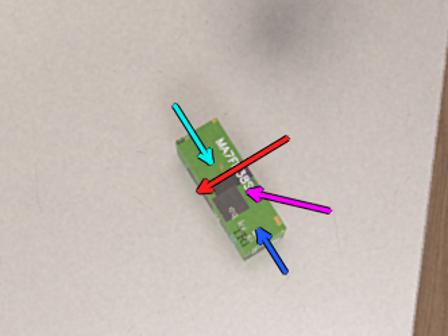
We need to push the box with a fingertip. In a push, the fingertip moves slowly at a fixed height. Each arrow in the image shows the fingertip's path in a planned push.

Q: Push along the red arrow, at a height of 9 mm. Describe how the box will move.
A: It slides, and turns counterclockwise by about 45° (seen from above).

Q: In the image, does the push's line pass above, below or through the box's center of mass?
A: Above it

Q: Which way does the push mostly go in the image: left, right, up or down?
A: left
